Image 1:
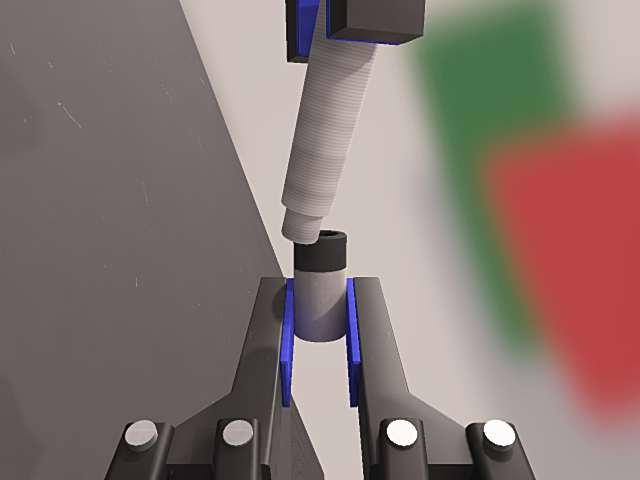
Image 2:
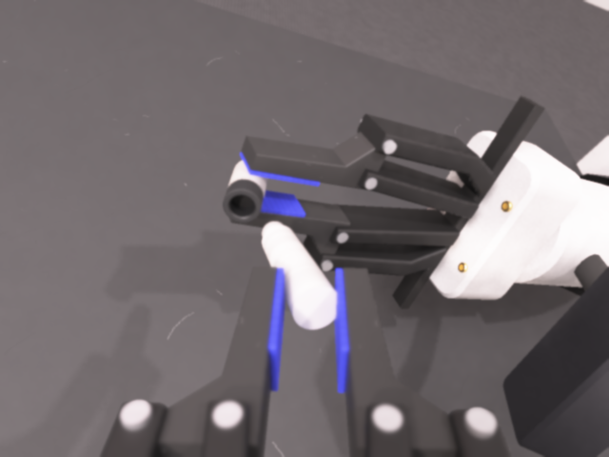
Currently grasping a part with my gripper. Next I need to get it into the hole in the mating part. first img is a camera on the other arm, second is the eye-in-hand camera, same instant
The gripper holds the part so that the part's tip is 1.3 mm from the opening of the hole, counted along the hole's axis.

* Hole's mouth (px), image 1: [320, 233]
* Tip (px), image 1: [299, 236]
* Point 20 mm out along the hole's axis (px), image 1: [320, 144]
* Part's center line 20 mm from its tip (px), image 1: [322, 141]
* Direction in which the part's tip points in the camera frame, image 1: [-0.23, 0.89, 0.39]
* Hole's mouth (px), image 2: [242, 206]
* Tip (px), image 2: [273, 232]
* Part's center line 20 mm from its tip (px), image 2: [289, 260]
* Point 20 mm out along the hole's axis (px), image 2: [232, 241]
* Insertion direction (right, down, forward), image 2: [0.02, -0.53, 0.85]
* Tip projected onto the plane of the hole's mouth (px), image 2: [273, 230]
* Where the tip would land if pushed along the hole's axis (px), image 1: [299, 242]
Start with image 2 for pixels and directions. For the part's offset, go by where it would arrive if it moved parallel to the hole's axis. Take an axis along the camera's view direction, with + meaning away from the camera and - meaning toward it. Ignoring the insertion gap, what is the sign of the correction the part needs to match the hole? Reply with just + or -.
-
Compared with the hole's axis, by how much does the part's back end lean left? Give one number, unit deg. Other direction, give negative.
-16
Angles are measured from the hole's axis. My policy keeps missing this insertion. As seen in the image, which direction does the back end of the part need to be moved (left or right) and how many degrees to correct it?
Left, 16 degrees
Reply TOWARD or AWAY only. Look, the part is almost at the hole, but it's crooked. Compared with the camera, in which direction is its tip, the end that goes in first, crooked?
AWAY
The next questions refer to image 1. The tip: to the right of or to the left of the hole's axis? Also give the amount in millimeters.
4.5 mm left
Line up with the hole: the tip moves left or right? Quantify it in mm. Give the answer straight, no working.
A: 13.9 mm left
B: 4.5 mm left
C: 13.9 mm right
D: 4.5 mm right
D
